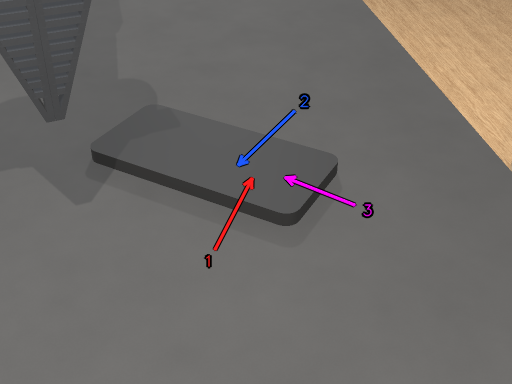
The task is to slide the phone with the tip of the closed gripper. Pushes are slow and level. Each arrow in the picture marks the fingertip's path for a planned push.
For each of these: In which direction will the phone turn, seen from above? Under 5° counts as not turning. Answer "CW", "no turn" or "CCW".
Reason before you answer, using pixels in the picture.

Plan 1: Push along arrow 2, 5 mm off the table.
Center of mass: (212, 158)
Path: (294, 111) to (238, 164)
Looking along the push, its line passes 20 mm left of the center of mass.
Pushing on the left turns it clockwise.
Answer: CW
